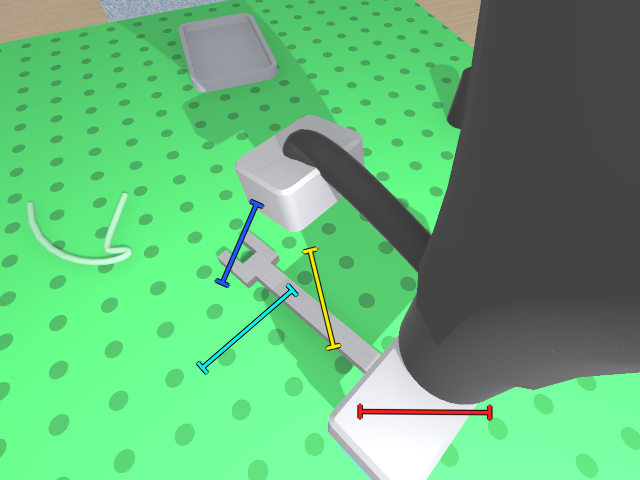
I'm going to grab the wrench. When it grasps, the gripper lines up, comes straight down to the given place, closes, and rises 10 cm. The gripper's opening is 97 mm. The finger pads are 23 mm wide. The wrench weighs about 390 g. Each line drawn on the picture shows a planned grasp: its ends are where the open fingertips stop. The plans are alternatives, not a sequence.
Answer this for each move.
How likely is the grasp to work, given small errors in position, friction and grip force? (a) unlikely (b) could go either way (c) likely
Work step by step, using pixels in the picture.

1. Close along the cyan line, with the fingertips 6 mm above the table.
Open fingertips: (202, 367) and (292, 290)
Way in: a finger hits the wrench at (283, 279).
Answer: a

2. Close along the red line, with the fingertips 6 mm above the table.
Open fingertips: (360, 411) and (489, 412)
Way in: clear.
The fingers overlap it by 5 mm from their tips.
They meet a corner or a slope.
That's too steep for friction to hold.
Answer: a
